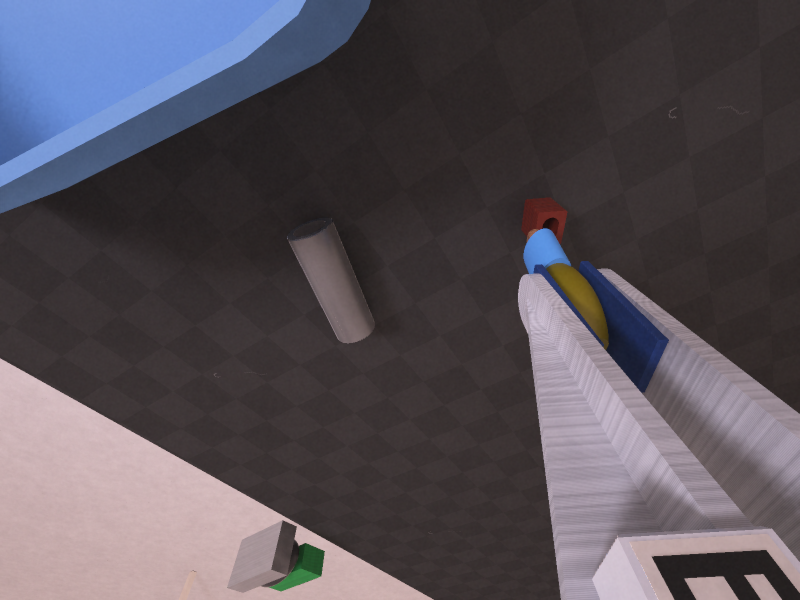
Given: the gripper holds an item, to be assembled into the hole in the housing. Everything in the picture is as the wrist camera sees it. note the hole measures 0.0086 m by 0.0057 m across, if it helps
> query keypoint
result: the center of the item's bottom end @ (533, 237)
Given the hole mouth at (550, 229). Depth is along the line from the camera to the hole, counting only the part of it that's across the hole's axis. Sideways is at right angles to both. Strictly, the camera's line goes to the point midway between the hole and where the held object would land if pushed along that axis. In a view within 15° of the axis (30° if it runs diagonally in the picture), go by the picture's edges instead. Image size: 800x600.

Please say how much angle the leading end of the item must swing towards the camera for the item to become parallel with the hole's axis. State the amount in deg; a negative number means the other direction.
-6
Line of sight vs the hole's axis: 33°
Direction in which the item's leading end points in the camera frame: [0.00, -0.71, 0.71]
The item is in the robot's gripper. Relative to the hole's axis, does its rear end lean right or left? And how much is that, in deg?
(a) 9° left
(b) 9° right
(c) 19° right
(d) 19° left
a
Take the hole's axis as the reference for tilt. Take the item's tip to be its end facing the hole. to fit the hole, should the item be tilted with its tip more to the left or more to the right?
left
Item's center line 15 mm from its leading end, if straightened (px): (548, 256)
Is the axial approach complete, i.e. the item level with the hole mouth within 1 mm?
Yes
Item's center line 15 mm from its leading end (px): (545, 263)
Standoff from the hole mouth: 0.8 mm
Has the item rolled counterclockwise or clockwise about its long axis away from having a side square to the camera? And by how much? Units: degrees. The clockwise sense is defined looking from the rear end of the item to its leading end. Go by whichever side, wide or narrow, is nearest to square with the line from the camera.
30° clockwise
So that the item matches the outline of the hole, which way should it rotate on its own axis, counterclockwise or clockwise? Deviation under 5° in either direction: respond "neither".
neither
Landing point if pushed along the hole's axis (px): (532, 236)
